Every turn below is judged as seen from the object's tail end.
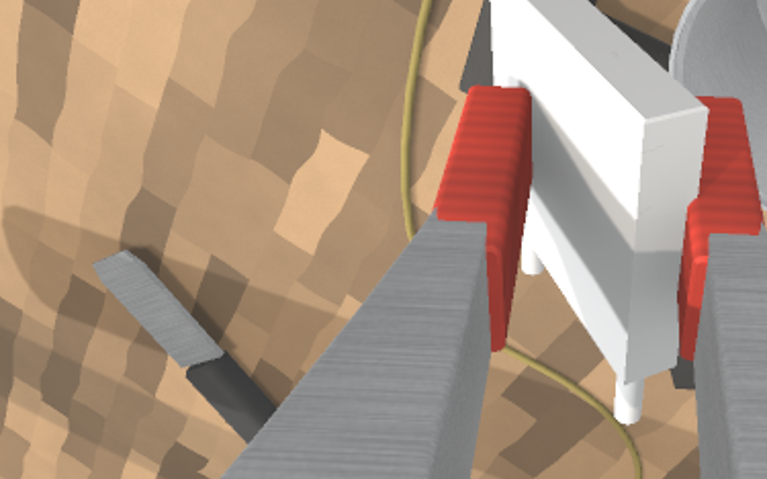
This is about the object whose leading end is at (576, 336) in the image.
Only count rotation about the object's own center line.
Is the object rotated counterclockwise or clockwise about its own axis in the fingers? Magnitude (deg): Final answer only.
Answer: Counterclockwise, 28.3°
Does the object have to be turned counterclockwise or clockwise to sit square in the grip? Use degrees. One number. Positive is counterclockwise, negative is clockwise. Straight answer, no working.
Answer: -28.3
